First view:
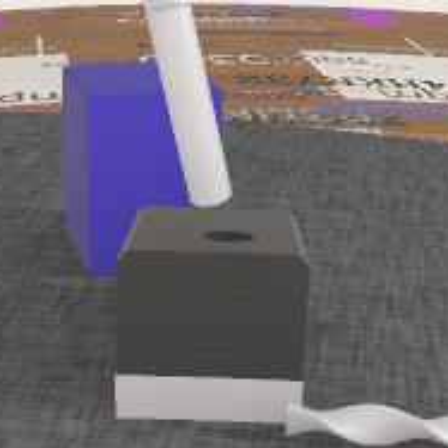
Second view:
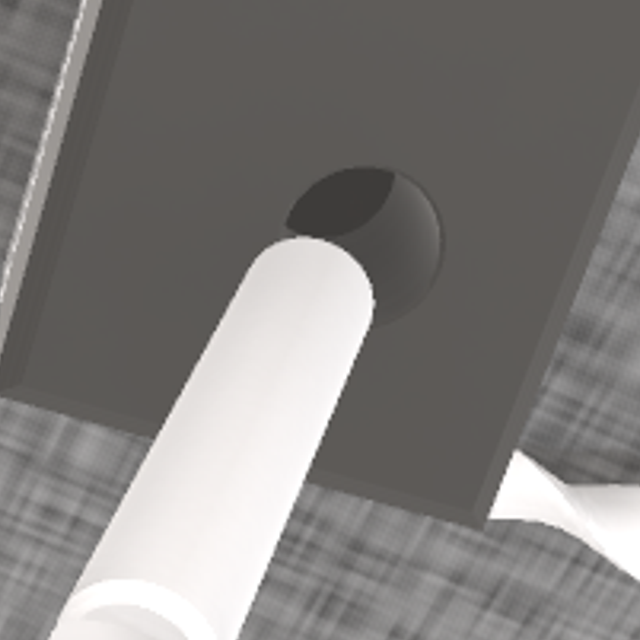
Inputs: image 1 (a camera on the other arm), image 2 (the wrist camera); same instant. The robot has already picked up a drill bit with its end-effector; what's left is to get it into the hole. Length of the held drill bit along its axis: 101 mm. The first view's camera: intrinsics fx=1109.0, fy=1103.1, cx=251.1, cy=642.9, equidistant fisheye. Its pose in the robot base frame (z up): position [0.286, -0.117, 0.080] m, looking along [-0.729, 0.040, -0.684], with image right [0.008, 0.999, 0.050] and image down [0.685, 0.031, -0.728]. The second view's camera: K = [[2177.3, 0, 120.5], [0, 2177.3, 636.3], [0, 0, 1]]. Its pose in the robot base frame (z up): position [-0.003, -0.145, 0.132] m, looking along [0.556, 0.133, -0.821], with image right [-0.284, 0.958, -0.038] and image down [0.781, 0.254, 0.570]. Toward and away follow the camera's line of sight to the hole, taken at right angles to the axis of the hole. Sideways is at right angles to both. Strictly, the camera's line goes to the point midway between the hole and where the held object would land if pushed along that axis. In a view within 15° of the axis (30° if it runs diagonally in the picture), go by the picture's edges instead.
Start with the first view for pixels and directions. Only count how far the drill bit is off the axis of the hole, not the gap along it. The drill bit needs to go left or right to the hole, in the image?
Right
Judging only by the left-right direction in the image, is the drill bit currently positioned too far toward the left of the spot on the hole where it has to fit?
Yes
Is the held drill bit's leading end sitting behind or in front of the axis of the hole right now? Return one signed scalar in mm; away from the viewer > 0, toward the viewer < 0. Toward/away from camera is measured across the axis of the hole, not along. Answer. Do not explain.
-2.2
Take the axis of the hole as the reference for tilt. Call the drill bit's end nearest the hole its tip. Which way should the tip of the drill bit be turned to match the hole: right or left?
Left
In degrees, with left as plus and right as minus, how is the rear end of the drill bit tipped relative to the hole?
+13°
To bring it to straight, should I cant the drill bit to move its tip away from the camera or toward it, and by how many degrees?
Tip toward the camera, 14°
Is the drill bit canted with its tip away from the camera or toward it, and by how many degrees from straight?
Tip away from the camera, 14°
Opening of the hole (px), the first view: (228, 236)
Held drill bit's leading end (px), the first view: (211, 200)
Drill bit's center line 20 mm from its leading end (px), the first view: (192, 116)
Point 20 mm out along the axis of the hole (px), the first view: (232, 147)
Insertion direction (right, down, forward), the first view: [-0.05, 0.84, 0.54]
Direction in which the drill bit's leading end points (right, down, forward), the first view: [0.18, 0.67, 0.72]
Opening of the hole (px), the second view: (360, 247)
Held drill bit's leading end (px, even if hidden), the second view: (310, 293)
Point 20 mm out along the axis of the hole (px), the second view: (397, 328)
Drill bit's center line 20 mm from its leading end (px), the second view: (244, 431)
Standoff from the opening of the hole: 8.4 mm
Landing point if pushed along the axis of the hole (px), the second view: (300, 261)
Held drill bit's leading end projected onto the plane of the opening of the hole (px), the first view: (210, 237)
